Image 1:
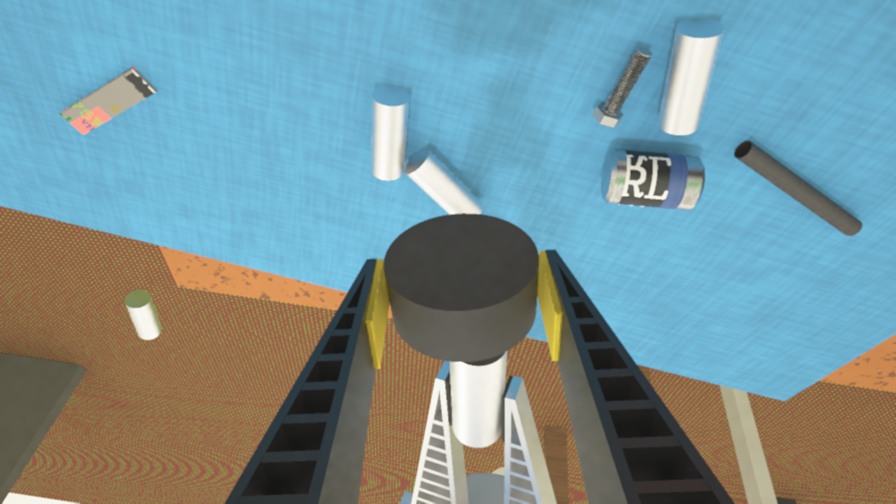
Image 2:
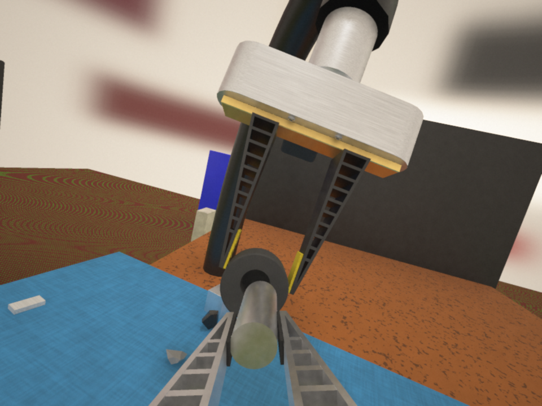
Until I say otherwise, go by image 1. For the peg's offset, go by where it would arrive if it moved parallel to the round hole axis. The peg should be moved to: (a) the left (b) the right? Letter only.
a
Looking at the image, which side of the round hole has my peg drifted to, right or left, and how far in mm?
Right, 4.1 mm
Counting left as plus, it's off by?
-4.1 mm
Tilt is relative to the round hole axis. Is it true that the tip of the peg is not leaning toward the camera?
No
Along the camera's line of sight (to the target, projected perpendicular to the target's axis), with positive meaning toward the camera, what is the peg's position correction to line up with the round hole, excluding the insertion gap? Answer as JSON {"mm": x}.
{"mm": 1.2}
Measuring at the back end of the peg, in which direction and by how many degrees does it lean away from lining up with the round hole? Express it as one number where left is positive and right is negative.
+2°
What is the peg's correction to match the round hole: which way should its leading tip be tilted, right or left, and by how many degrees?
Left, 2 degrees
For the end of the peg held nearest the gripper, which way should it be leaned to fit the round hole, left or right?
right
